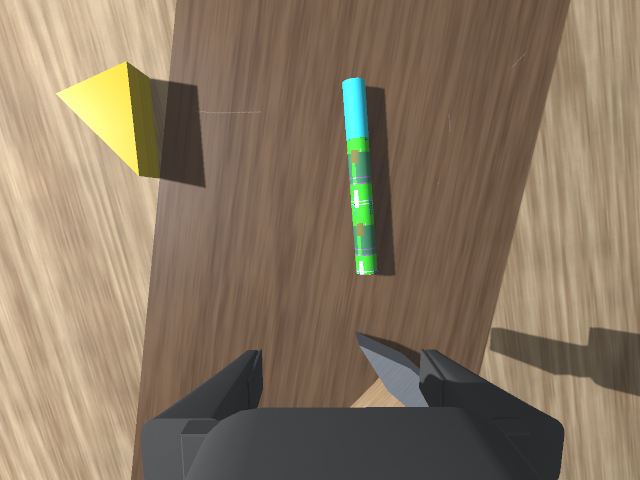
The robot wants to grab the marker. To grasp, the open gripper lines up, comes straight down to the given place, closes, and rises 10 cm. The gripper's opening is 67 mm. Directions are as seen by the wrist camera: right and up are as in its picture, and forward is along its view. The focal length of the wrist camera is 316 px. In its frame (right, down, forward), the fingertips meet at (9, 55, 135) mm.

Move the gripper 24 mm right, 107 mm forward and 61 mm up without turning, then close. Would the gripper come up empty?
No

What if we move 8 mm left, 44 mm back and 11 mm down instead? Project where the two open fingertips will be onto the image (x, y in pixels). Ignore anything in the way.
(206, 468) and (439, 467)

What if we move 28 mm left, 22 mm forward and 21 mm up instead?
(213, 308) and (348, 308)

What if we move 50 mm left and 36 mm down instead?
(145, 454) and (302, 453)

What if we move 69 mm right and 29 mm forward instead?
(405, 346) and (534, 345)

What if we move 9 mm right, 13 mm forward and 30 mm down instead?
(286, 421) and (429, 421)

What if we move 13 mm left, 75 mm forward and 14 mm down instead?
(264, 343) and (365, 343)

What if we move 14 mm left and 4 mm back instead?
(227, 373) and (389, 372)

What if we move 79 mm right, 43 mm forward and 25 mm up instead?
(417, 292) and (535, 292)
